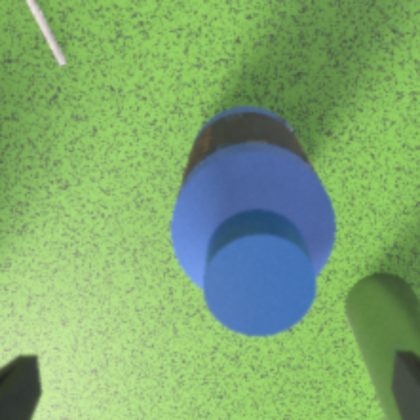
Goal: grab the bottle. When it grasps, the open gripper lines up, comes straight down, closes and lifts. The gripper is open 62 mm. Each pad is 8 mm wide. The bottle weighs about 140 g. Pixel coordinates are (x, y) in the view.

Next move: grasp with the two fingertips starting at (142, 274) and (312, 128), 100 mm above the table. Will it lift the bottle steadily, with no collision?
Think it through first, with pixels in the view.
Way in: clear.
The fingers overlap it by 20 mm from their tips.
They only catch its edge, so the first finger pushes it aside.
Answer: No
